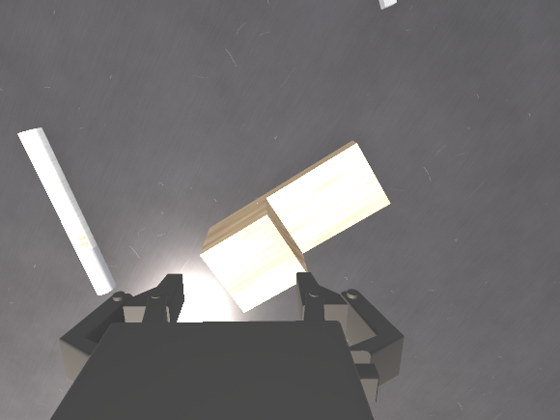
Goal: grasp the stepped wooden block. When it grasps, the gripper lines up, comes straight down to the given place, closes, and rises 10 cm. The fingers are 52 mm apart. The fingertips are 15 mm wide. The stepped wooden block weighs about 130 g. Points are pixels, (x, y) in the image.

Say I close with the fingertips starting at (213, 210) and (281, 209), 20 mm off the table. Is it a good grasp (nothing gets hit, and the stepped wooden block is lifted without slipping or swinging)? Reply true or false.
false
